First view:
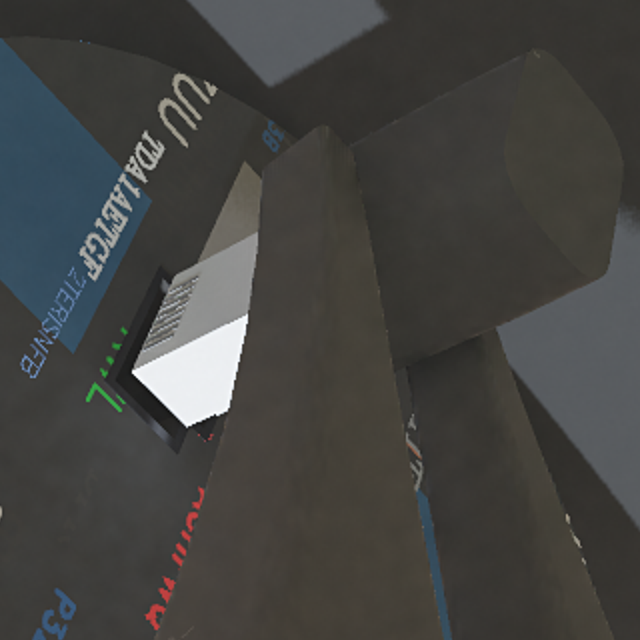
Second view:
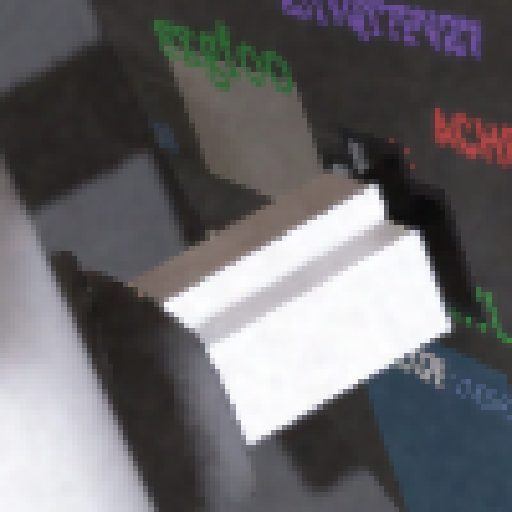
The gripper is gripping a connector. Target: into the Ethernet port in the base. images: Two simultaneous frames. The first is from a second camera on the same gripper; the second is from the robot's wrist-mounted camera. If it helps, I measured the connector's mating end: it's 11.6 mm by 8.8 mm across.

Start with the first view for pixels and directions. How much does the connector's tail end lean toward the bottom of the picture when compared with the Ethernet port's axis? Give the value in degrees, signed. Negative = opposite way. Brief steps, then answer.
Tip at (178, 350)
30 mm back along its center line: (475, 204)
If it were straight, that would be at (479, 216)
The difference has a component of 12.0 px toward the top of the picture
At about 14.2 px/mm, that's 12.0 / 14.2 = 0.8 mm
Its tail end leans asin(0.8 / 30) = 2° that way, so its tip points toward the bottom of the picture
Final answer: -2
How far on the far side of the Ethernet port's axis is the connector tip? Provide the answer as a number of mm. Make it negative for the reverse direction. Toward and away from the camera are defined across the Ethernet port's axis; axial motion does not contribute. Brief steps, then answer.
The first view: tip at (178, 350), Ethernet port at (168, 357)
The second view: tip at (382, 255), Ethernet port at (400, 233)
Let g be the gap along the axis, d the offset away from the first view's camera, and s the offset downward in the first view
s ≈ -0.2 mm
In the first view it looks 1.0 mm out along the axis: 0.77 g + 0.64 d = 1.0
In the second view it looks 0.7 mm across the axis (down is positive): -0.84 d - 0.55 s = 0.7
Solving: g = 1.9 mm, d = -0.7 mm
Final answer: -0.7
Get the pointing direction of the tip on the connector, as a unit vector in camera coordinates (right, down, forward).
[-0.72, 0.39, 0.58]
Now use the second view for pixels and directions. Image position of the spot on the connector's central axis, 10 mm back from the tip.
(243, 334)
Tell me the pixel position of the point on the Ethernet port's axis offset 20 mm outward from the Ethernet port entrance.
(123, 387)
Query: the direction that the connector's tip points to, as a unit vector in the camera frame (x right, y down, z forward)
[0.86, -0.48, 0.16]
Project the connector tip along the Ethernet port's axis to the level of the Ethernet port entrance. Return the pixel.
(407, 241)
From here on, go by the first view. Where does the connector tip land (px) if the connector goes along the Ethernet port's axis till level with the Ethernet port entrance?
(162, 357)
